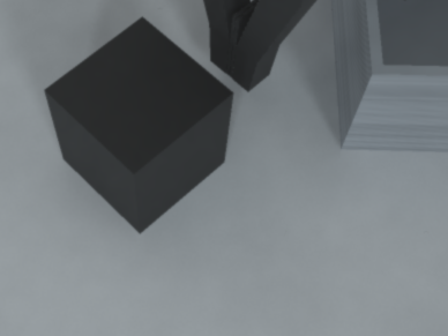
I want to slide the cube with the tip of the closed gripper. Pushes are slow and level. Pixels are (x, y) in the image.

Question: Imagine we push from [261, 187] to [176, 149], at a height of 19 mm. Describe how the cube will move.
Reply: It slides along with almost no turn.
